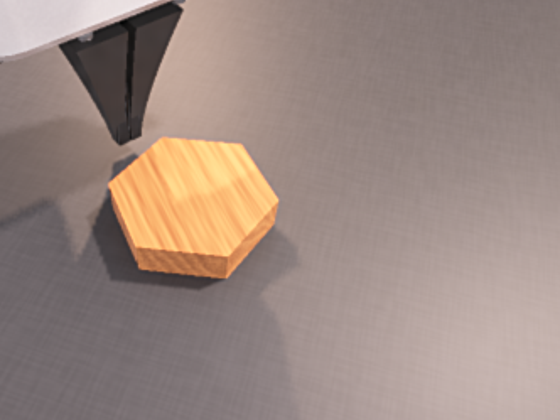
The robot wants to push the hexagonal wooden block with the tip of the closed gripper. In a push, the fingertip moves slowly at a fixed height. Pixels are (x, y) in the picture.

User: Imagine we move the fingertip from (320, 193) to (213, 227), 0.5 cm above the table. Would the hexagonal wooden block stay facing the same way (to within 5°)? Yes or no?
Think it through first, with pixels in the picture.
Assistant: In the picture, it goes mostly left.
The center of mass is at (192, 204).
The push's line passes below the center of mass.
Pushing left, below the center of mass, turns it clockwise.
Answer: No
